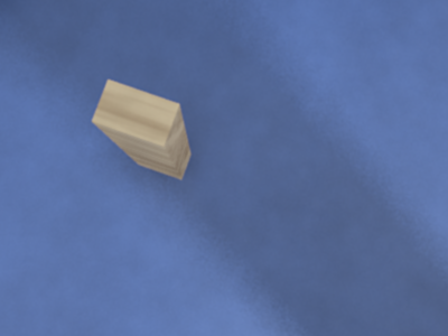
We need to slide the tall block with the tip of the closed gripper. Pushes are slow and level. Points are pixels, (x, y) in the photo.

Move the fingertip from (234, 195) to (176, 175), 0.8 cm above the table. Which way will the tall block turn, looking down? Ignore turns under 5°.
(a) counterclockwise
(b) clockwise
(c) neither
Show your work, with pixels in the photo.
In the photo, it goes mostly left.
The center of mass is at (153, 141). Projected to the push's height, it's at (163, 157).
The push's line passes below the center of mass.
Pushing left, below the center of mass, turns it clockwise.
Answer: b
